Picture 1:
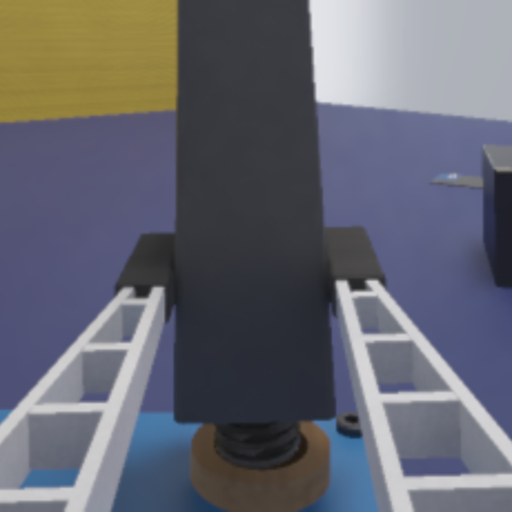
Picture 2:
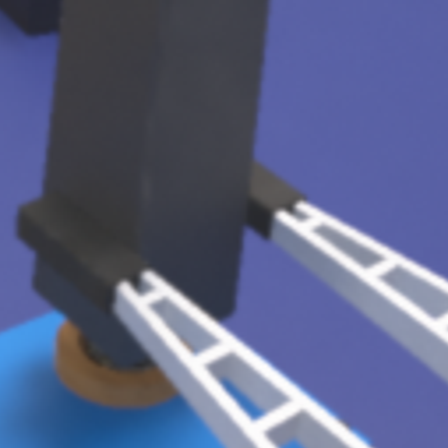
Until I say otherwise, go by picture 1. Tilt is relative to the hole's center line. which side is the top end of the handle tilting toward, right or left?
left
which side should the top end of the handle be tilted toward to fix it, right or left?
right
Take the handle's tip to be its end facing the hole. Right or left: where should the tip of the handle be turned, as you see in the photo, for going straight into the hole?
left
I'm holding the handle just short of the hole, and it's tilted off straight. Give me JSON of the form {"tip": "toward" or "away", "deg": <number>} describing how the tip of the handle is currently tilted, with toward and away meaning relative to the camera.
{"tip": "away", "deg": 3}
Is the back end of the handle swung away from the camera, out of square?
No
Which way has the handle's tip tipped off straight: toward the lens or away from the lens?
Away from the lens, by 3°.
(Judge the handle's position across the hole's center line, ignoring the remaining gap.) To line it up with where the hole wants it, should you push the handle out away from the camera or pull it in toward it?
Push out
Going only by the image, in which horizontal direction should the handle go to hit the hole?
Rightward
